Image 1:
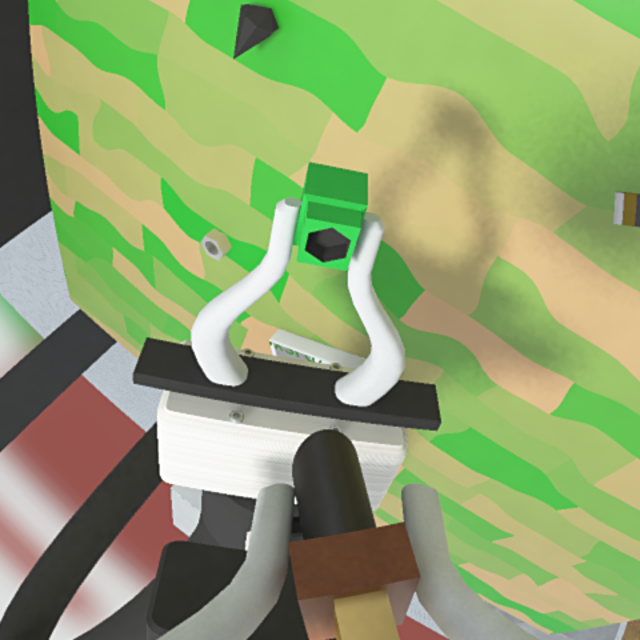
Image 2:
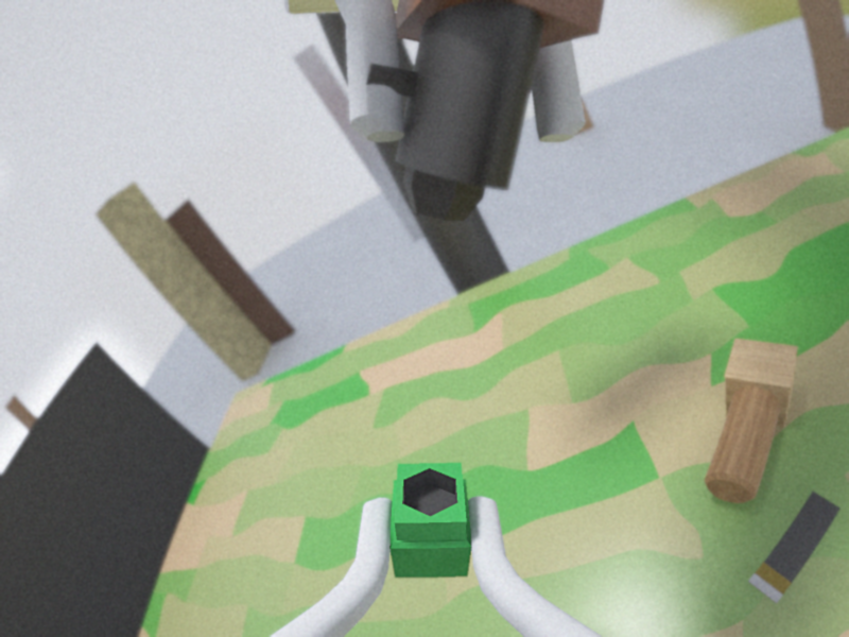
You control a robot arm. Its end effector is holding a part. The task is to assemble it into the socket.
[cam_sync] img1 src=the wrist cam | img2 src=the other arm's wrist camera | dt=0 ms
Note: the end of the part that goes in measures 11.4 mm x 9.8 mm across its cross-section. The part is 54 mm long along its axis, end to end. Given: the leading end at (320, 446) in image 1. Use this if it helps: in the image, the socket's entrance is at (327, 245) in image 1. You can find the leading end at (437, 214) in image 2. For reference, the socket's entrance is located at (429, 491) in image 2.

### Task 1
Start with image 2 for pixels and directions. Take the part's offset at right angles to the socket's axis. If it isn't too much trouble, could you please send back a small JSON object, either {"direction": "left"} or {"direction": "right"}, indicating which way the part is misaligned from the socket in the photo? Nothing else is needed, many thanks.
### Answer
{"direction": "right"}
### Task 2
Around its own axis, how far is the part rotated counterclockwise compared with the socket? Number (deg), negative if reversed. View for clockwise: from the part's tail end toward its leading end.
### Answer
12
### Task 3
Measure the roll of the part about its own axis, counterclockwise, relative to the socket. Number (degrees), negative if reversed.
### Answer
12
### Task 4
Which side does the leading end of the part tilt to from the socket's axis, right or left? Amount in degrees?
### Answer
12° left
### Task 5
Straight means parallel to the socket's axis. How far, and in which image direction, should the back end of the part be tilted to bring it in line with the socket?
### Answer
12° to the left
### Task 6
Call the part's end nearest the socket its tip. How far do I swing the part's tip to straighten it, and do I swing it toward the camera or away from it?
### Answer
8°, away from the camera
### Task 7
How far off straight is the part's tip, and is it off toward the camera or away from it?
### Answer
8°, toward the camera
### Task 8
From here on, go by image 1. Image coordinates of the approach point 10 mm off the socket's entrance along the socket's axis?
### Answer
(325, 272)
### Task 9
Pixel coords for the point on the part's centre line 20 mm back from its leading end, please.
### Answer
(339, 537)
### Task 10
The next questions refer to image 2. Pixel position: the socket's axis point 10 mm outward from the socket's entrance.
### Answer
(429, 460)
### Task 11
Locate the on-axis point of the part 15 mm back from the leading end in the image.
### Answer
(459, 106)
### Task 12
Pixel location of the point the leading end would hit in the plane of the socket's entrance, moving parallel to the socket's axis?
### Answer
(437, 490)
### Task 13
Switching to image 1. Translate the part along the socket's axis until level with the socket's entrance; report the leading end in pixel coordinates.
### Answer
(333, 245)
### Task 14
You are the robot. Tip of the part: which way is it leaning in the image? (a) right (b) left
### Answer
b
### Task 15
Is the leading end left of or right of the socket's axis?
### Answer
right
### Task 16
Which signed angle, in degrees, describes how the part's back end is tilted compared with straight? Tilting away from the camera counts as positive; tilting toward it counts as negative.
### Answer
-6°
